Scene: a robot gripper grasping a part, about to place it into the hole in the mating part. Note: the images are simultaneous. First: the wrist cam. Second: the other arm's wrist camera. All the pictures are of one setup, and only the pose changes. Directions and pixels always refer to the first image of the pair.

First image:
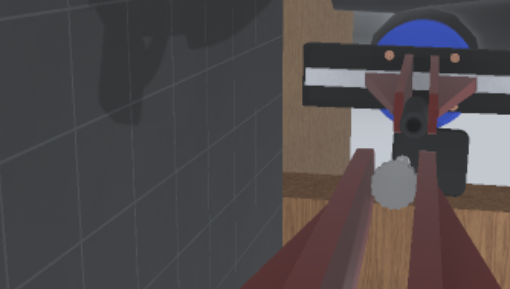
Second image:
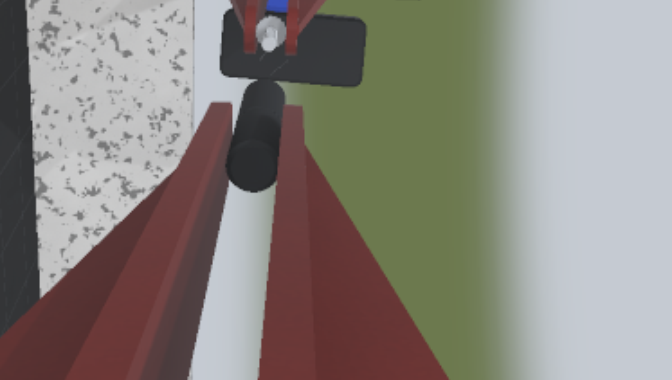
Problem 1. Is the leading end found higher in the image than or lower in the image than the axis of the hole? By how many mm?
0.7 mm lower

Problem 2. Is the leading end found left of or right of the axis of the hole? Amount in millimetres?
1.2 mm left

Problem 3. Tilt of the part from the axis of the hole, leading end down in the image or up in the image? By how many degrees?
4° down

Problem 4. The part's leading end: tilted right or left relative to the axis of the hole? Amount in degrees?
0°

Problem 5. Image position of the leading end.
(402, 163)

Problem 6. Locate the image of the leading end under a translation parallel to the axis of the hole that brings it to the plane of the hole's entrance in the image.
(409, 127)

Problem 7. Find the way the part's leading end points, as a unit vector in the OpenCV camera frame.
[0.03, -0.04, 1.00]

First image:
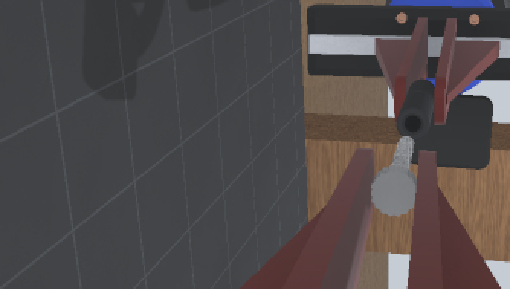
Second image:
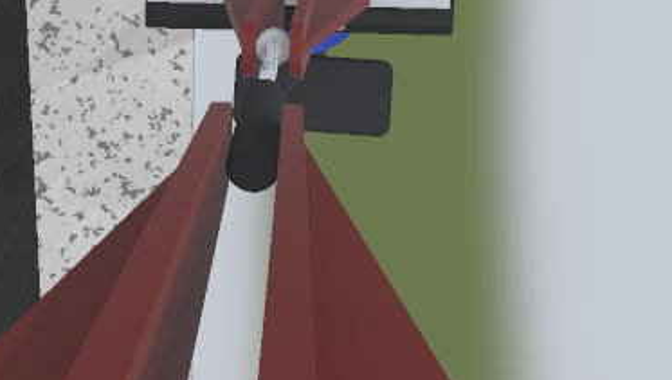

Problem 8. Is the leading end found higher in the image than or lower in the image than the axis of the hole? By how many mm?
0.1 mm lower

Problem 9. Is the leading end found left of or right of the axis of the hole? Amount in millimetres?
0.2 mm left

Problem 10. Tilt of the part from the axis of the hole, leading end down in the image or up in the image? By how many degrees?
2° up

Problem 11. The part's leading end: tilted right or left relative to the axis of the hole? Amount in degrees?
1° left

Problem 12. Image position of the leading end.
(406, 143)

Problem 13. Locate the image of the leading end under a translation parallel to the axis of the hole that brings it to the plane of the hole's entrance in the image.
(411, 124)

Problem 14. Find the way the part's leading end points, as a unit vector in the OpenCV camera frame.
[0.06, -0.23, 0.97]

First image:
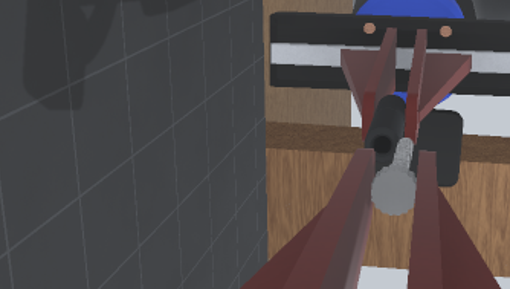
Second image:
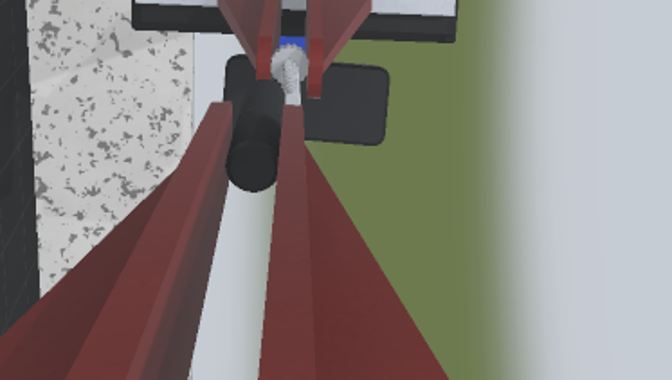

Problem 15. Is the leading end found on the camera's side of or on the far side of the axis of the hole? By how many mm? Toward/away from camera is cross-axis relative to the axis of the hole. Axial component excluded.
1.5 mm to the camera's side

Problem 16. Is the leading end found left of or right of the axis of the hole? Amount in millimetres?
5.5 mm right

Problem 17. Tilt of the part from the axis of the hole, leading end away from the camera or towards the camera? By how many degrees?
2° towards

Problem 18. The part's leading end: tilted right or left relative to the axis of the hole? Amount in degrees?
1° right

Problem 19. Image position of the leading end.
(405, 144)

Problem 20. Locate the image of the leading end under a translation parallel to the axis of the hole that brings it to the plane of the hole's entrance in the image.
(405, 144)

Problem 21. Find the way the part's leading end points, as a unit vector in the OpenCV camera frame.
[0.05, -0.22, 0.98]

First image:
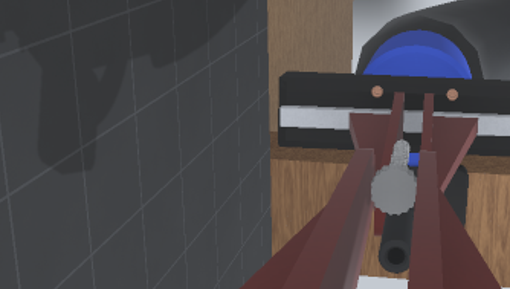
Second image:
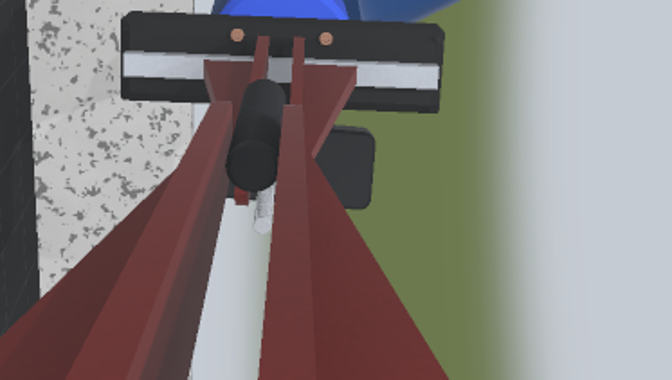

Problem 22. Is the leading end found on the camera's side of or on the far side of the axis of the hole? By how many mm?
28.2 mm to the camera's side

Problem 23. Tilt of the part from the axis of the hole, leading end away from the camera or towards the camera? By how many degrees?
0°

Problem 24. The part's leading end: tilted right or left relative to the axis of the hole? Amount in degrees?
0°

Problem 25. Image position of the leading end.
(401, 147)

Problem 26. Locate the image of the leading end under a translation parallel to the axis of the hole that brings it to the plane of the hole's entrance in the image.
(401, 147)

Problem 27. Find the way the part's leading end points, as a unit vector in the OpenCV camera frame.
[0.02, -0.19, 0.98]

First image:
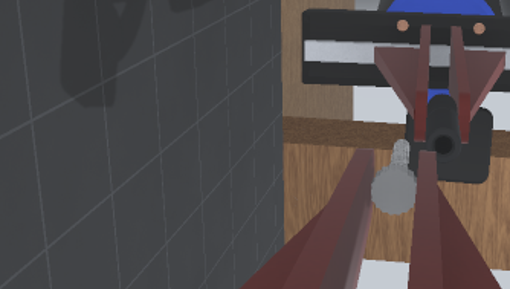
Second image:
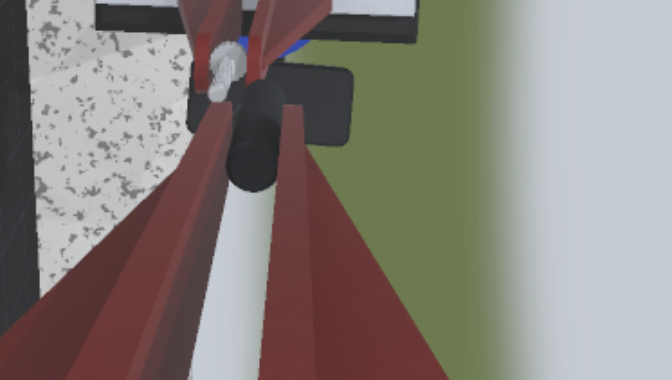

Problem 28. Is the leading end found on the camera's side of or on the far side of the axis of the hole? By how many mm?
0.7 mm to the far side

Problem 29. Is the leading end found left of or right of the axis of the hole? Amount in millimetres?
10.0 mm left

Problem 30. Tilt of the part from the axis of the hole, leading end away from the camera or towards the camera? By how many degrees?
0°

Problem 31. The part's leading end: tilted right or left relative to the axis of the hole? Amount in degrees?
0°

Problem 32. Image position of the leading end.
(401, 146)

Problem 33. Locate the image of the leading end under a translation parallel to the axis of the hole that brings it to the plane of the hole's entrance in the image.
(402, 146)

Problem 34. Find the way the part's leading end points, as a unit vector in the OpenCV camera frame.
[0.02, -0.20, 0.98]

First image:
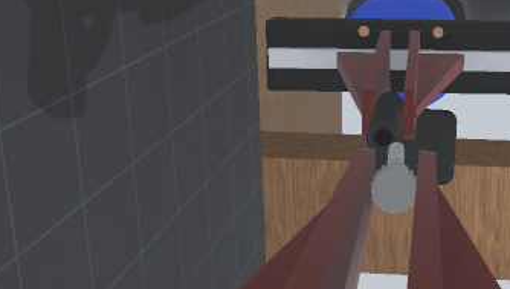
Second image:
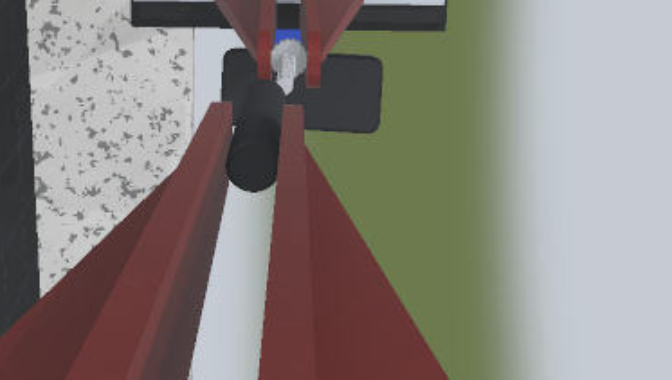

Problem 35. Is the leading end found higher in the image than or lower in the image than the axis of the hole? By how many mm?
0.4 mm lower

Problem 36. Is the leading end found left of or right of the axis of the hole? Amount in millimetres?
3.8 mm right

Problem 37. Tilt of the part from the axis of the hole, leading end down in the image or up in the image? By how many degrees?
1° down

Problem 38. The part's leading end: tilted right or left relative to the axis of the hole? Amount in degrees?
1° left

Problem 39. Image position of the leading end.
(396, 149)

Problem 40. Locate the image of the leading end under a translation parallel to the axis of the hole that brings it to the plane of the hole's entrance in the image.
(397, 139)

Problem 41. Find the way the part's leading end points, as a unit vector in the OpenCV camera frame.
[-0.02, -0.17, 0.99]
